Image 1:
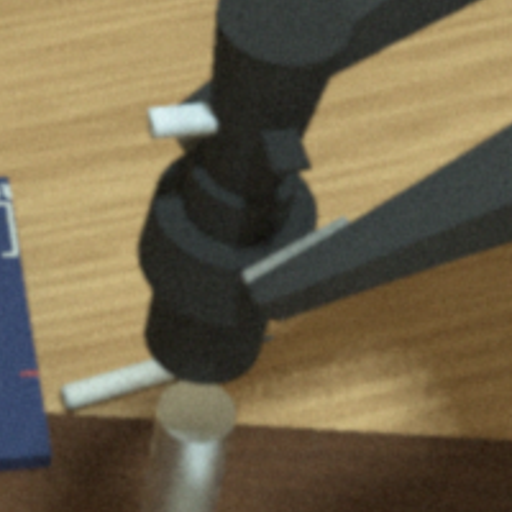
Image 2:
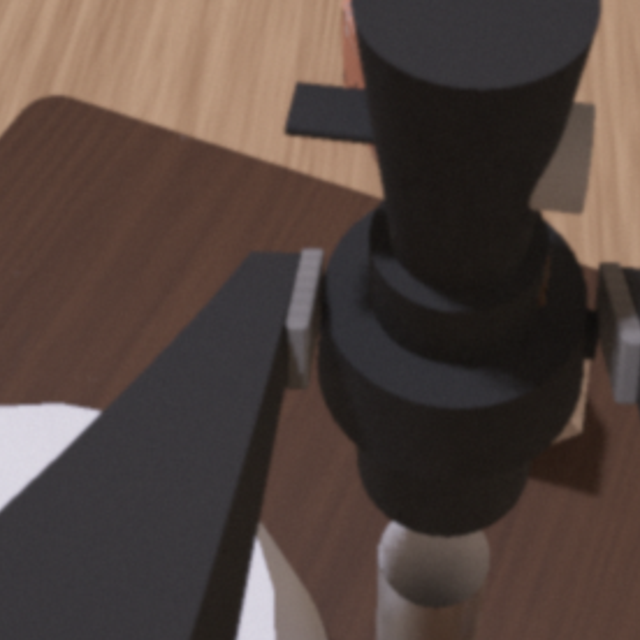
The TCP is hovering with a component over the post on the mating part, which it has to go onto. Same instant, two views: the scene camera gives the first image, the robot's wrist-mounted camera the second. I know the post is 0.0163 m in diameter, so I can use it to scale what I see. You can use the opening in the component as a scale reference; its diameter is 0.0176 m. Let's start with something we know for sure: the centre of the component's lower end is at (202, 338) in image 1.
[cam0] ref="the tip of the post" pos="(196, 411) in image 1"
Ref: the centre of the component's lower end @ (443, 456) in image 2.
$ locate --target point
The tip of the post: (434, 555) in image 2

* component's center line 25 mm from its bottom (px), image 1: (223, 255)
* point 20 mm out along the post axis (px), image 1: (207, 353)
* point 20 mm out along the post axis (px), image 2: (440, 488)
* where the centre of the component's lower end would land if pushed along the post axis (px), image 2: (435, 543)
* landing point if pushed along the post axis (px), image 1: (188, 412)
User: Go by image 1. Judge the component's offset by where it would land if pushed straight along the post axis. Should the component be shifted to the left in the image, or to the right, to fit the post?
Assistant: It should be shifted to the right.
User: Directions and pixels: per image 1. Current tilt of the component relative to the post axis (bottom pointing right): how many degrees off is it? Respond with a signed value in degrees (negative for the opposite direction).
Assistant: -2
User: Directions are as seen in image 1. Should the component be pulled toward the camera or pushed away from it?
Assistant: pushed
